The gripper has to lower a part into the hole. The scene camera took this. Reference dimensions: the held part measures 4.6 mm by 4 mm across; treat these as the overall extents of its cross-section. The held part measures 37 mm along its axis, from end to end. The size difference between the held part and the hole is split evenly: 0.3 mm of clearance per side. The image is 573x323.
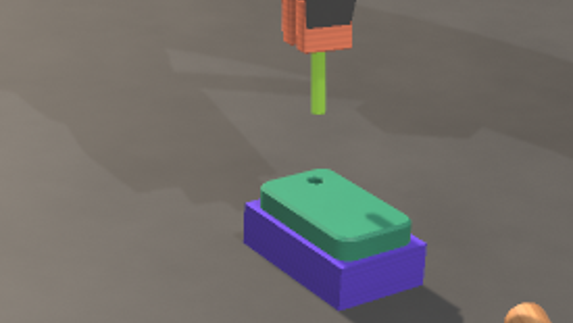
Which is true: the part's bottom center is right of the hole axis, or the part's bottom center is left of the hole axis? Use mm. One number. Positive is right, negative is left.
-0.2

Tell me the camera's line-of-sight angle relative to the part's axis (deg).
73 degrees

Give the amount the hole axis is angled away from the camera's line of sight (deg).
66 degrees

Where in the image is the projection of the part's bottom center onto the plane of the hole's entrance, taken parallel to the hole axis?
[315, 180]

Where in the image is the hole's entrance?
[315, 180]

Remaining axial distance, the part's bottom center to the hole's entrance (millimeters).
22.5 mm

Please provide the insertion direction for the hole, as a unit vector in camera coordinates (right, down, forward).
[-0.04, 0.91, 0.42]

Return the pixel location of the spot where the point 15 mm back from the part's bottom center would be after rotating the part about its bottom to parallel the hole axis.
[321, 66]

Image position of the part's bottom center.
[318, 113]

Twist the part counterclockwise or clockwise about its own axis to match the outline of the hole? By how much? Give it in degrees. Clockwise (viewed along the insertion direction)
Hard to tell from this view: somewhere between 17 degrees clockwise and 47 degrees counterclockwise. I'd look again from closer, or from another side.

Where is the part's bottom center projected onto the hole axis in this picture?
[319, 113]

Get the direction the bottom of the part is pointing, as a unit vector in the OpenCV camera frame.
[0.02, 0.94, 0.34]

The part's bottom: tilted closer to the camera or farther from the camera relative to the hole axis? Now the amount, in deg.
closer, 5 degrees
